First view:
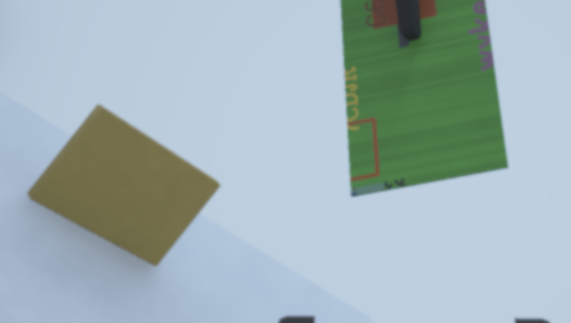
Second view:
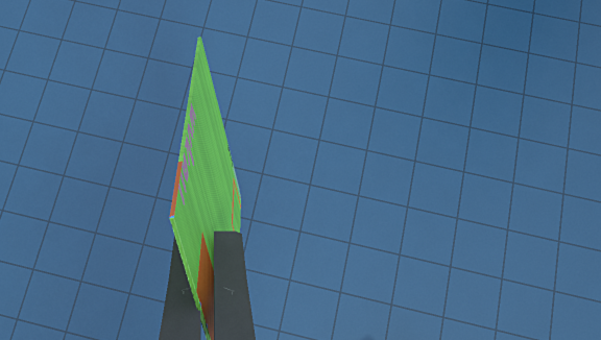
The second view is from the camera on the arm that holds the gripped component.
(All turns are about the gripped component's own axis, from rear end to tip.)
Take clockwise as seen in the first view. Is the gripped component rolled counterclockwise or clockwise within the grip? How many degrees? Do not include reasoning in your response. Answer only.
clockwise, 13°
